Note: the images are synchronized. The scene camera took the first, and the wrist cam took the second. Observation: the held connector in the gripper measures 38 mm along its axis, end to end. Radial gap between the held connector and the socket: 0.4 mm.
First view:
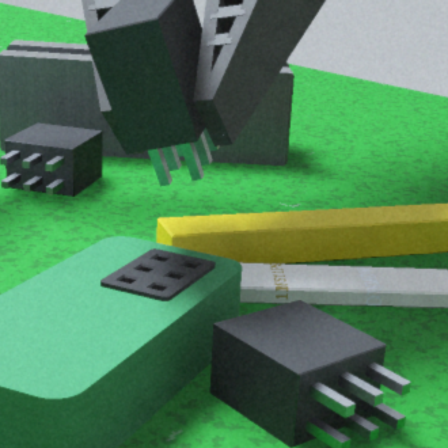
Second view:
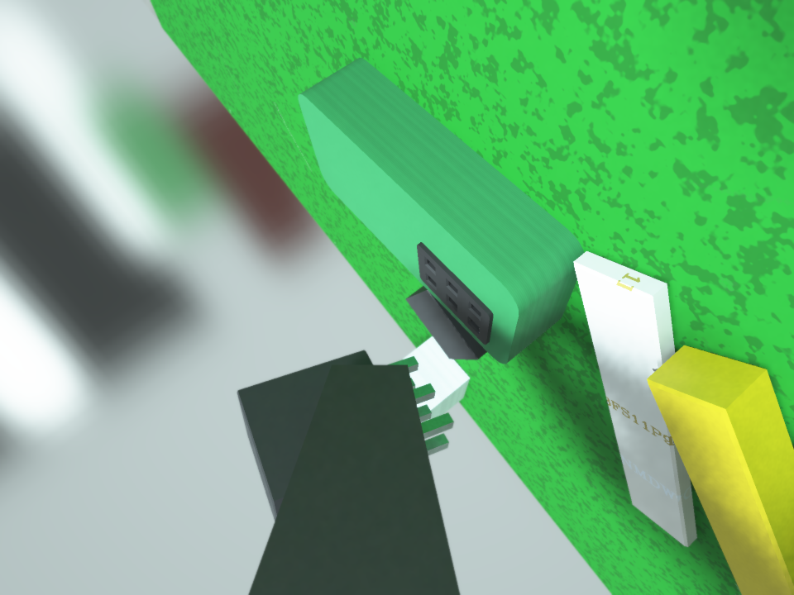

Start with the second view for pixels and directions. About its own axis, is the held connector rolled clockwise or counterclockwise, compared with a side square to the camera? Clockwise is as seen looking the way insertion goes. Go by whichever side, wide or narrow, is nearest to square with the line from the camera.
Counterclockwise
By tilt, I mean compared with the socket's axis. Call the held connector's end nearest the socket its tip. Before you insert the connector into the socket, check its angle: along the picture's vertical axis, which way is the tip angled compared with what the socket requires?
Down
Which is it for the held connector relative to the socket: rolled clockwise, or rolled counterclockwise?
Counterclockwise
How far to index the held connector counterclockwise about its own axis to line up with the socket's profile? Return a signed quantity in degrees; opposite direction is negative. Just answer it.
-11
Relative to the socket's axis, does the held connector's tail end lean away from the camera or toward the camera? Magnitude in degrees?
Toward, 10°
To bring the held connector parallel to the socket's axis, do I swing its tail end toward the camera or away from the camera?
Away
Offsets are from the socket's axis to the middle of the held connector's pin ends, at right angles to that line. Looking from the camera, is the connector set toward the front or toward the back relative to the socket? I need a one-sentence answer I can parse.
It is set toward the front.
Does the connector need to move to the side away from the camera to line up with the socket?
Yes
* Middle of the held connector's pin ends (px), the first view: [191, 165]
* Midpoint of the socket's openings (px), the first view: [159, 271]
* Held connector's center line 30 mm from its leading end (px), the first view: [150, 44]
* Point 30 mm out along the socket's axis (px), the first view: [163, 144]
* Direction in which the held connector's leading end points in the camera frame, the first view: [0.26, 0.81, 0.52]
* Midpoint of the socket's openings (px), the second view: [451, 295]
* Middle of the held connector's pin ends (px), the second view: [430, 401]
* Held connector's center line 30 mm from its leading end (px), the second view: [298, 449]
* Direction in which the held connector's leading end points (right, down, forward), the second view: [0.90, -0.26, 0.33]
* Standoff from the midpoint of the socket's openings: 21.1 mm
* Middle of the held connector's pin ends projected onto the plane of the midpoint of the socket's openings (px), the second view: [501, 343]
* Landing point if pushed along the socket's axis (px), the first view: [187, 248]
